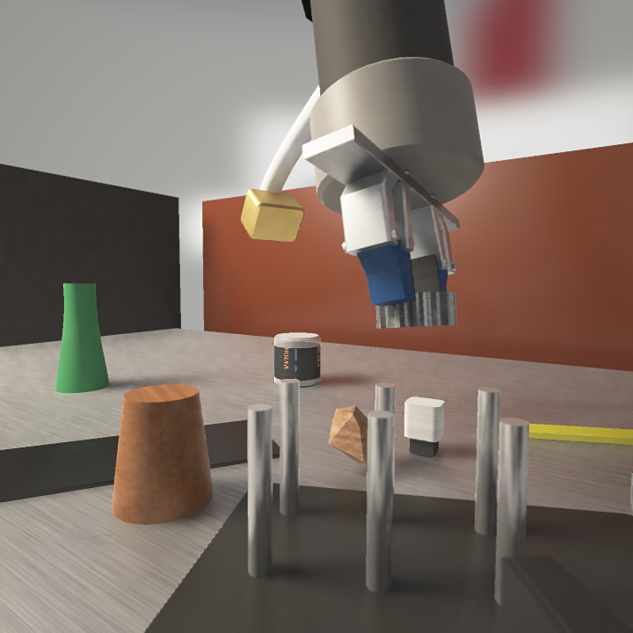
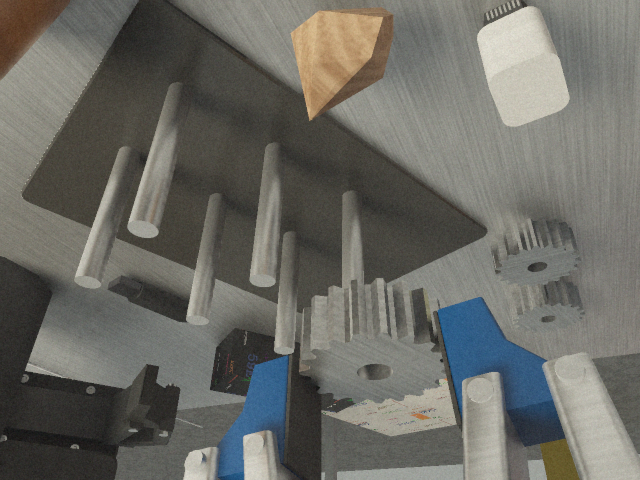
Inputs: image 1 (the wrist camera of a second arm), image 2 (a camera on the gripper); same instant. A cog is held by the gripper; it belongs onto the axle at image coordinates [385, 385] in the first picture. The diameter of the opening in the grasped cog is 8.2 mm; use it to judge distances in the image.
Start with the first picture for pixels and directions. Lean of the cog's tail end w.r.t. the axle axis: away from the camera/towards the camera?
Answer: Away
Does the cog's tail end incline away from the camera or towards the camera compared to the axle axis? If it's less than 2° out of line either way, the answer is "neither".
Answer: Away
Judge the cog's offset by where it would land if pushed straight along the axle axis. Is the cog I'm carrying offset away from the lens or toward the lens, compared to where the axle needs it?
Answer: It's offset away from the lens.
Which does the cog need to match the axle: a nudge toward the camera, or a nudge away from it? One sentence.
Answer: It needs a nudge toward the camera.
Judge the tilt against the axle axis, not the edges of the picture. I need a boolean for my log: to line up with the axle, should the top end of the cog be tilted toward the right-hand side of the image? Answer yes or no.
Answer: yes
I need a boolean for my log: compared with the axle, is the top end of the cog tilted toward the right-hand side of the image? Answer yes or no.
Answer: no
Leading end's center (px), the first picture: [416, 326]
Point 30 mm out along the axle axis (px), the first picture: [386, 306]
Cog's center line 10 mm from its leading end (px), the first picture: [415, 304]
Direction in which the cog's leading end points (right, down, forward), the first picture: [0.05, 1.00, -0.04]
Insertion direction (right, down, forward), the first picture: [0.00, 1.00, 0.07]
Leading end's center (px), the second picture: [371, 320]
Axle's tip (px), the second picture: [262, 280]
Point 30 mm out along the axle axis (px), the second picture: [252, 380]
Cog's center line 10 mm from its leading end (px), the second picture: [374, 356]
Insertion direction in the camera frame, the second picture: [0.03, -0.82, 0.57]
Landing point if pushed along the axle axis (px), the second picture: [369, 253]
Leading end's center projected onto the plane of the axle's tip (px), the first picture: [415, 369]
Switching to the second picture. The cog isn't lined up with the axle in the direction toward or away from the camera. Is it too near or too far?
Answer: Too near
